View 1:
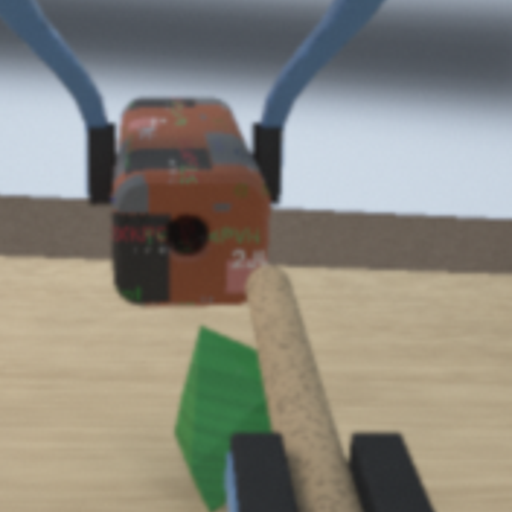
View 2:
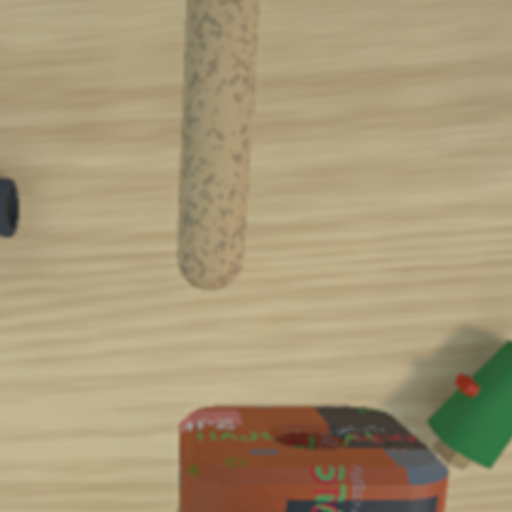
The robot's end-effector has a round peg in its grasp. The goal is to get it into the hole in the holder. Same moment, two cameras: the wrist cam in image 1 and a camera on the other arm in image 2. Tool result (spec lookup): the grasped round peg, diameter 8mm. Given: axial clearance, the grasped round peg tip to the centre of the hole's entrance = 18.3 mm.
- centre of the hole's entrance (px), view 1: [187, 237]
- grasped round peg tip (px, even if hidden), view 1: [266, 278]
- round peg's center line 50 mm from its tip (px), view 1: [310, 453]
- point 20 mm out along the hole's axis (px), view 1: [193, 279]
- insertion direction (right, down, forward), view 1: [-0.06, -0.34, 0.94]
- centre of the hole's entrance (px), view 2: [310, 435]
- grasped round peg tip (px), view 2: [208, 290]
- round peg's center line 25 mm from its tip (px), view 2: [220, 63]
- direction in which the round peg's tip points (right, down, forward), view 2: [-0.04, 0.96, 0.27]
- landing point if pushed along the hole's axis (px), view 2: [205, 434]
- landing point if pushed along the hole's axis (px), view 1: [253, 240]

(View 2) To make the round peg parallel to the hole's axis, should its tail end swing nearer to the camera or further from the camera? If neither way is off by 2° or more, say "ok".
ok

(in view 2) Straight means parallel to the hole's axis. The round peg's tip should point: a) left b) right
b

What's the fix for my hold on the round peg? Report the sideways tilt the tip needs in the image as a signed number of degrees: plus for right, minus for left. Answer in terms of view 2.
2°

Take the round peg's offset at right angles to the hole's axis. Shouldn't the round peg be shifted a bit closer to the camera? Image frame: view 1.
Yes

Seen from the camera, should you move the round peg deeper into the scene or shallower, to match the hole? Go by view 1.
Shallower
